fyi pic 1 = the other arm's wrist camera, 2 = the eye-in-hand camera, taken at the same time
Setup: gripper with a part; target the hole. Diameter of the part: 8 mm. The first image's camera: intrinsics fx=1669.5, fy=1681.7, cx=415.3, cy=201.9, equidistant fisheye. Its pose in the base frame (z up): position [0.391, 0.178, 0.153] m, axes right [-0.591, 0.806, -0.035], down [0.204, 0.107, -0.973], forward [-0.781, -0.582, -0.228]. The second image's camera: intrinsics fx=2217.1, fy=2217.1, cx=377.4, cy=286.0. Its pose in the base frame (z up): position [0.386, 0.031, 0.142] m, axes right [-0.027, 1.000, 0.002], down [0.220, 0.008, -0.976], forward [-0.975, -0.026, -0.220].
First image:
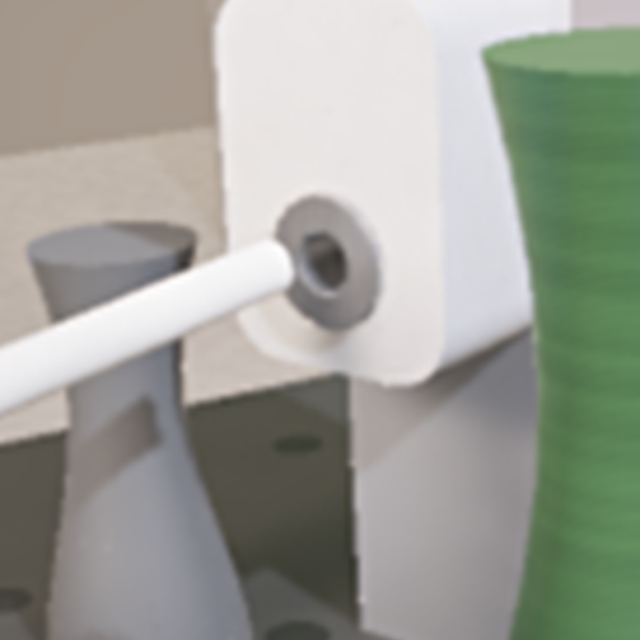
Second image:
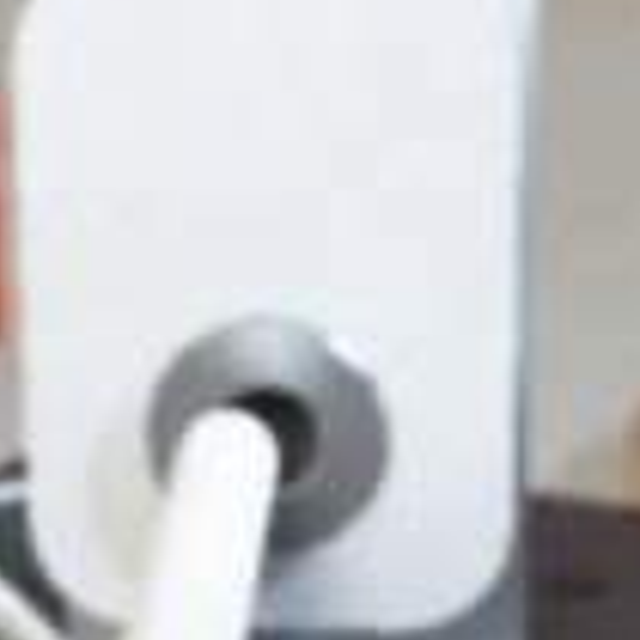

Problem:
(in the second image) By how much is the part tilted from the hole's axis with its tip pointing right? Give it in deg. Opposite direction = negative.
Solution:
-1
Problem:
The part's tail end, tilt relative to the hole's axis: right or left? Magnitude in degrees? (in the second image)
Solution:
1° right
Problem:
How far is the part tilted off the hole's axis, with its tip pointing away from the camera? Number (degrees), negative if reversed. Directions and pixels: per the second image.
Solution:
-2
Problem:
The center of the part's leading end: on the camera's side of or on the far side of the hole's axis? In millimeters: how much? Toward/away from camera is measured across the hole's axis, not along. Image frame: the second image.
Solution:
0 mm
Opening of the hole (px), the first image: [322, 263]
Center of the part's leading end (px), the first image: [271, 267]
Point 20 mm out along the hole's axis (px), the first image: [236, 295]
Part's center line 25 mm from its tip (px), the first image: [157, 316]
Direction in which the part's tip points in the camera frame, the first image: [0.58, -0.25, 0.78]
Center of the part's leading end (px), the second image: [226, 459]
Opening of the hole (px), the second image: [267, 441]
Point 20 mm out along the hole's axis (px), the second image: [248, 514]
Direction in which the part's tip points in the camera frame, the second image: [0.02, -0.26, 0.97]
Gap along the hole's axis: 9 mm
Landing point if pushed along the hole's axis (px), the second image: [236, 429]
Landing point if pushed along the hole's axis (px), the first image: [308, 254]
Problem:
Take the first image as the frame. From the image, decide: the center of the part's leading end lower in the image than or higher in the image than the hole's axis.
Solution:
Higher
